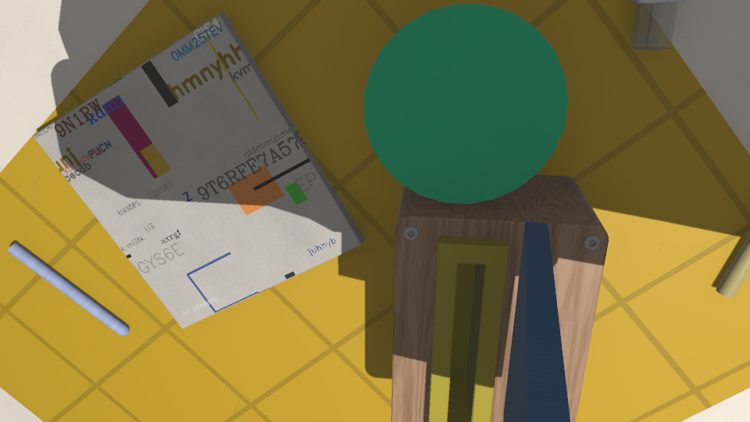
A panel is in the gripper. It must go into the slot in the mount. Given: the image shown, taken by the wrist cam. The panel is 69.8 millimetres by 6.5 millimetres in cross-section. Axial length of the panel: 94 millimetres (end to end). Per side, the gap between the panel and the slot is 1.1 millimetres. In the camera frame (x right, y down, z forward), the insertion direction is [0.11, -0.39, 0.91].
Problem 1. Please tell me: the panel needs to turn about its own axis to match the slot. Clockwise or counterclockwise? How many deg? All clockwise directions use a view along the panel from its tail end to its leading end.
0.0°
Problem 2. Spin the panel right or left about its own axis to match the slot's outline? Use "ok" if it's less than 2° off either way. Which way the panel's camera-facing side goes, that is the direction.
ok
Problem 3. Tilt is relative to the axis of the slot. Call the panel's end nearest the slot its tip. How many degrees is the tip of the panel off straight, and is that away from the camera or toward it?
3.6°, away from the camera
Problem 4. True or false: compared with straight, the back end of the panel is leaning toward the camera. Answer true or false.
true
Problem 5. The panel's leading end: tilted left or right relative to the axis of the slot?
Right
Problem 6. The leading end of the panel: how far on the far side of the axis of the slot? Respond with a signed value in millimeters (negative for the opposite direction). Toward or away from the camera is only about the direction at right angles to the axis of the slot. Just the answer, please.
-17.6
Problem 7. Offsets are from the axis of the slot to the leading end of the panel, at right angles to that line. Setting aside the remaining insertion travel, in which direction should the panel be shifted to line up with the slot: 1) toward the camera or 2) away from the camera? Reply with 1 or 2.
2
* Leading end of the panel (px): (524, 324)
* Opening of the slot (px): (464, 355)
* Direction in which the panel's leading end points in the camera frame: [0.23, -0.34, 0.91]
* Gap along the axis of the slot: 10.0 mm
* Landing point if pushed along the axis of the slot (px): (520, 307)
